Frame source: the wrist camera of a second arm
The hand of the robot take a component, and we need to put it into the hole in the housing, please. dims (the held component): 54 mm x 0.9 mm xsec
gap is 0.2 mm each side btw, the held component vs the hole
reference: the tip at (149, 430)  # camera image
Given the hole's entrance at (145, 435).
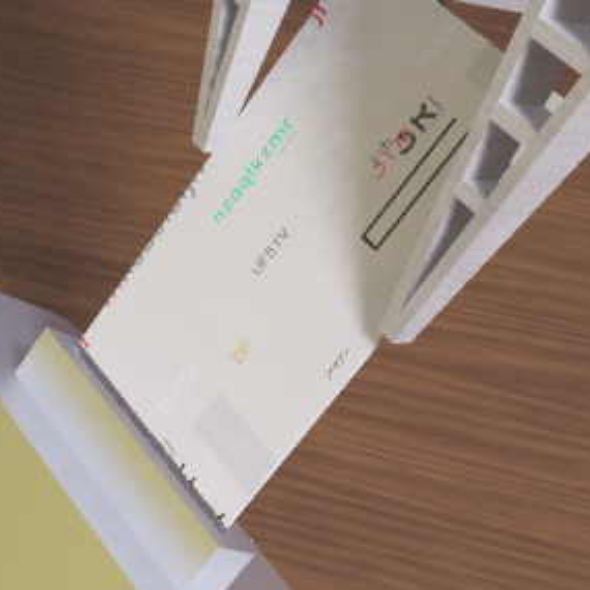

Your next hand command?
It's lined up and straight, so push it straight in.
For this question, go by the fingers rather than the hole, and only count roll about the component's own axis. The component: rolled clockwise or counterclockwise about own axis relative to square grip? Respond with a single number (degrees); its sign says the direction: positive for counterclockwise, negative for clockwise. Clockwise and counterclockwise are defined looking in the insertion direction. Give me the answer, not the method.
0
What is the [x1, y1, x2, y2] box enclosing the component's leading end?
[82, 346, 224, 522]
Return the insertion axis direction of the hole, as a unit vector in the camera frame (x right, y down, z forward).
[-0.58, 0.71, 0.41]
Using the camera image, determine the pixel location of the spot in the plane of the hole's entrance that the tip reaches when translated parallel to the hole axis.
(145, 435)
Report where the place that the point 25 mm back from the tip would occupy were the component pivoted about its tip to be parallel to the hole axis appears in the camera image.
(230, 323)
